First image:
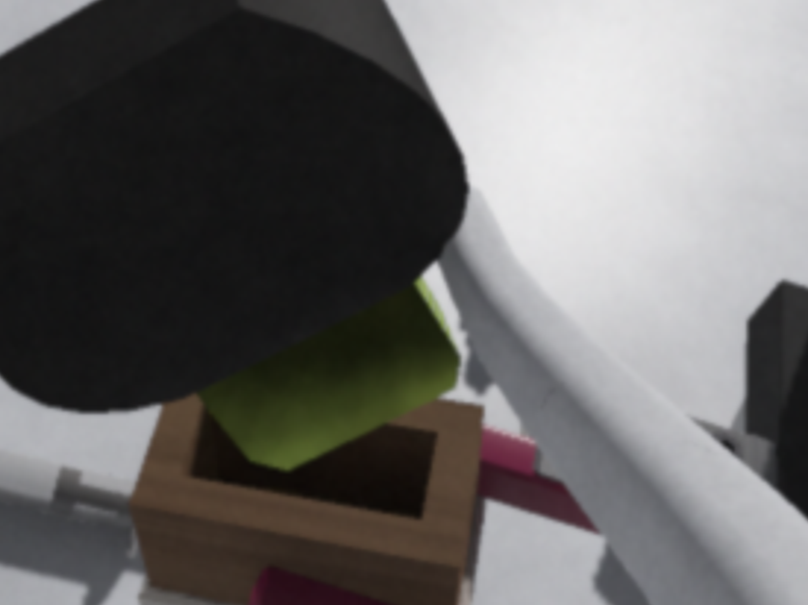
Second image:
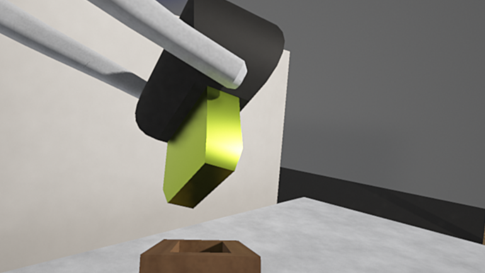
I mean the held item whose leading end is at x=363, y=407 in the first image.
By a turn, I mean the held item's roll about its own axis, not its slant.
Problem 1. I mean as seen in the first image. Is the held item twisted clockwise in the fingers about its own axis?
No
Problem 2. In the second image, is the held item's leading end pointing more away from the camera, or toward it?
Toward
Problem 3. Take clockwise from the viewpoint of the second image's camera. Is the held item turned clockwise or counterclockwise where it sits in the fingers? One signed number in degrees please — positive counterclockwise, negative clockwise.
-9
